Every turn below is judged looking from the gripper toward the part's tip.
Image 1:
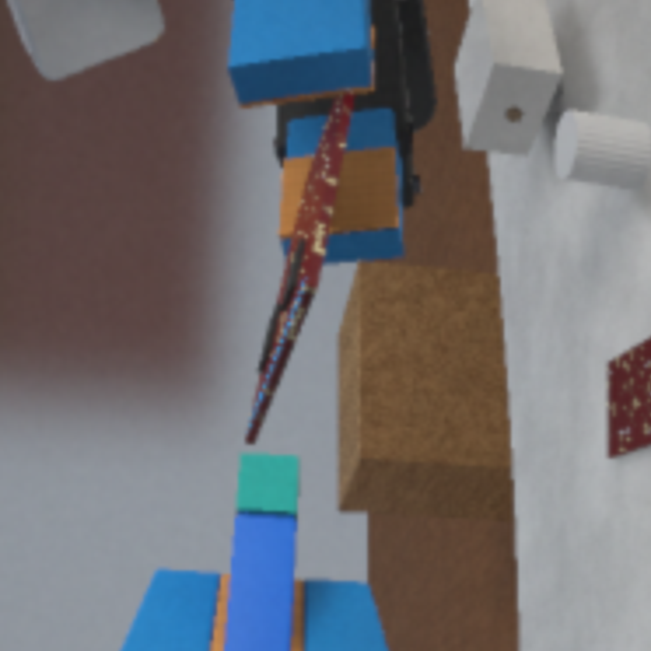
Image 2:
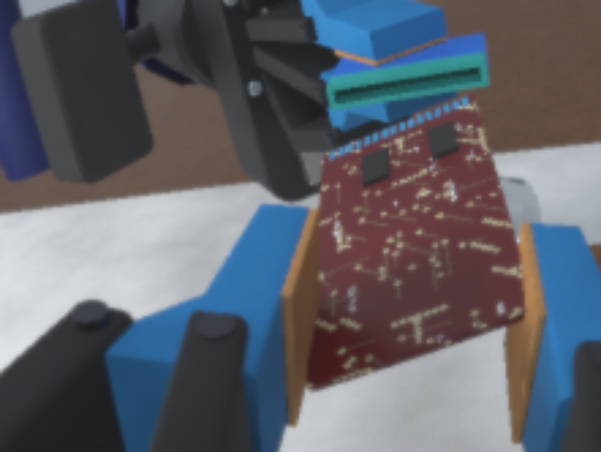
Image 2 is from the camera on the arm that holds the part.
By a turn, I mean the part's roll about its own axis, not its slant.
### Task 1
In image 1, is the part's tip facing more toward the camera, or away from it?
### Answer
toward
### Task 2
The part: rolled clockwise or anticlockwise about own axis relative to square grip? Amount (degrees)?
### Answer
26 deg anticlockwise
